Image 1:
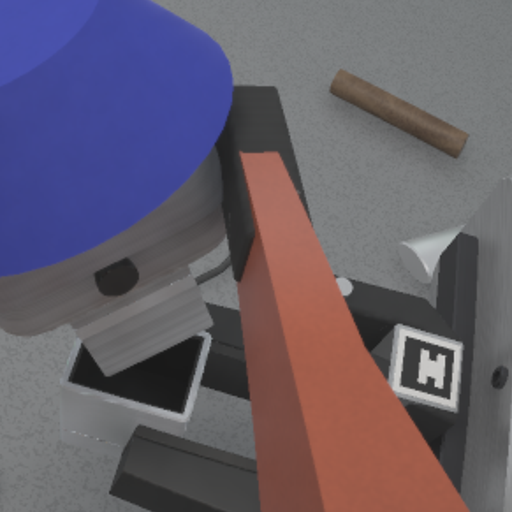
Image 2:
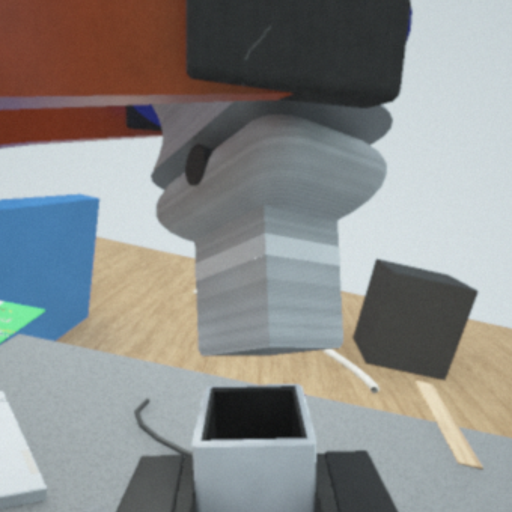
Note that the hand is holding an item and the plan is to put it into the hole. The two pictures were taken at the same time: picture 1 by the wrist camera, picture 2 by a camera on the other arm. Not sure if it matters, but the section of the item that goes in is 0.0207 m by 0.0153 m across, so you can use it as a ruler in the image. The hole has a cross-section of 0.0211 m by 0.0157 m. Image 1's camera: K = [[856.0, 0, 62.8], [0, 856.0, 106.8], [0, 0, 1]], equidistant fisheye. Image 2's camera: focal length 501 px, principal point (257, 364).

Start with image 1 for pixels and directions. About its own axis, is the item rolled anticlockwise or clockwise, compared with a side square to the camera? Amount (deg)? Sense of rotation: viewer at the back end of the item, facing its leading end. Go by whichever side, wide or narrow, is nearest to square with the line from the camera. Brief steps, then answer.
Across its leading end, its midline runs from (97, 345) to (196, 297)
Square to the camera, that would run from (98, 347) to (194, 294)
So it's rolled about 3° clockwise
So: 3° clockwise
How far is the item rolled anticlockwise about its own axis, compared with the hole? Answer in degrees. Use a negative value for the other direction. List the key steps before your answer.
Across its leading end, its midline runs from (97, 345) to (196, 297)
Matched to the hole, that would run from (97, 317) to (198, 325)
So it's rolled about 36° anticlockwise
So: +36
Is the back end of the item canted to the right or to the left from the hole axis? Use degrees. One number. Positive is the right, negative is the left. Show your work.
Leading end at (146, 321)
50 mm back along its center line: (43, 131)
If it were straight, that would be at (177, 143)
The difference has a component of 136.8 px to the left
At about 7.37 px/mm, that's 136.8 / 7.37 = 18.6 mm
Its back end leans asin(18.6 / 50) = 22° that way, so its leading end points to the right
So: -22
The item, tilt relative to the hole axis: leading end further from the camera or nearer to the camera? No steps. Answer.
nearer
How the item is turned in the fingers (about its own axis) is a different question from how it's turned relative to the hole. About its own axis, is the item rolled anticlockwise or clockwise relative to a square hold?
anticlockwise
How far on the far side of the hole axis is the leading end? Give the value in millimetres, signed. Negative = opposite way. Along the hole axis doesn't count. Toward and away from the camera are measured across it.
+2.6
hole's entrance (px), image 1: (137, 359)
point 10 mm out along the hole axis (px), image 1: (141, 335)
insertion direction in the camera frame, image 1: [0.00, 0.67, 0.74]
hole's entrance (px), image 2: (253, 410)
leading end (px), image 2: (267, 352)
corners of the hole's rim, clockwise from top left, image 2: (213, 388), (292, 386), (303, 436), (204, 439)
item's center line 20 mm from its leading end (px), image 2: (263, 236)
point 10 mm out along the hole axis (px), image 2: (252, 356)
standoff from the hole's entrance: 10.8 mm
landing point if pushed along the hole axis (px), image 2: (268, 409)
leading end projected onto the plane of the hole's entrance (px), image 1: (142, 347)
